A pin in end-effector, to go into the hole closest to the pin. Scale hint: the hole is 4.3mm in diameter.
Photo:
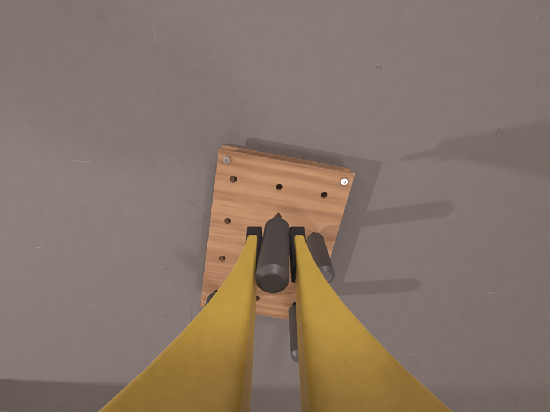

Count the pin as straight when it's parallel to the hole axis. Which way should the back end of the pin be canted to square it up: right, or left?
It should be canted right.
